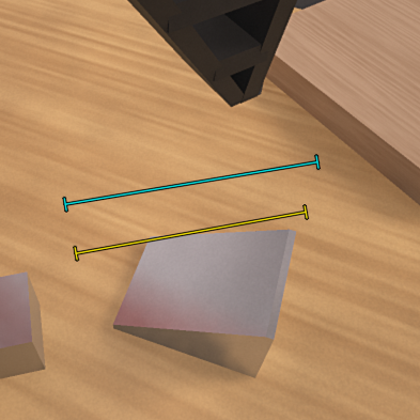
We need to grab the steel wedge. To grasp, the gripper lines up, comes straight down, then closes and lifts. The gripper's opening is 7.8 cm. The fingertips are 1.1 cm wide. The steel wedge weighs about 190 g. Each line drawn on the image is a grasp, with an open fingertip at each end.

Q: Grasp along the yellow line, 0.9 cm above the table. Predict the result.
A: It slips out of the fingers as they lift.
